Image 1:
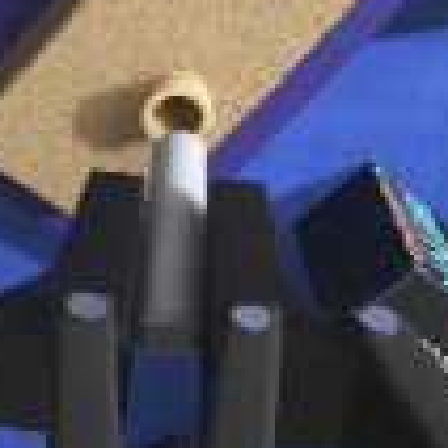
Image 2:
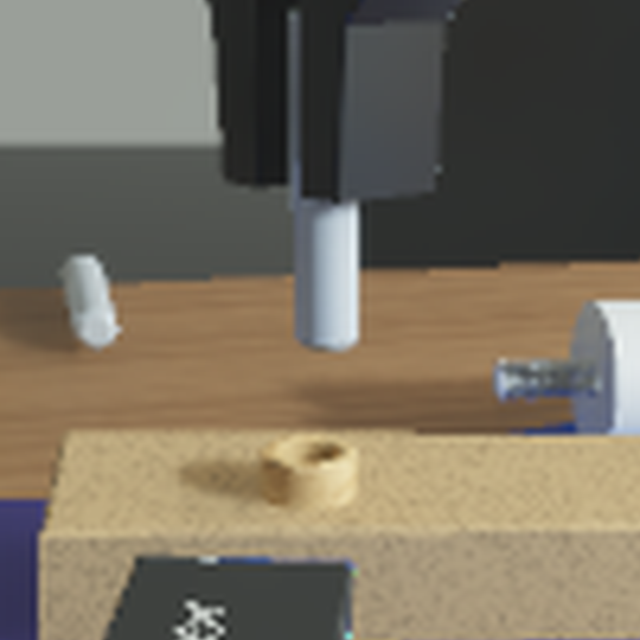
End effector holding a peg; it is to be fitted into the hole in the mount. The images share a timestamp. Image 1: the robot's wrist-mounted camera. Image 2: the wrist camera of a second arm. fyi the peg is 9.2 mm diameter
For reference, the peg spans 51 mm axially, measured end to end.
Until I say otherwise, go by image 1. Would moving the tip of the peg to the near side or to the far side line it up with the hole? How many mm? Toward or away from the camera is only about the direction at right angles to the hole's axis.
3.0 mm to the far side
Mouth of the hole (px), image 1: (176, 118)
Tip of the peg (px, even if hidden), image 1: (179, 148)
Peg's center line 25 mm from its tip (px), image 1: (173, 231)
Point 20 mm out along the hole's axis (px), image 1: (182, 175)
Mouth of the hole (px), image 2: (308, 450)
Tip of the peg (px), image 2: (326, 347)
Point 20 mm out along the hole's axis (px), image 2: (313, 322)
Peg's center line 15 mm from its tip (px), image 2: (325, 247)
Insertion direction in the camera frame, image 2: [-0.10, 0.96, 0.27]
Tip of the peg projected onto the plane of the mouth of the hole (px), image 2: (323, 445)
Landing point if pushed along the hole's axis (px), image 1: (175, 105)
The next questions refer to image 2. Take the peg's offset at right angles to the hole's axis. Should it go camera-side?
Yes.
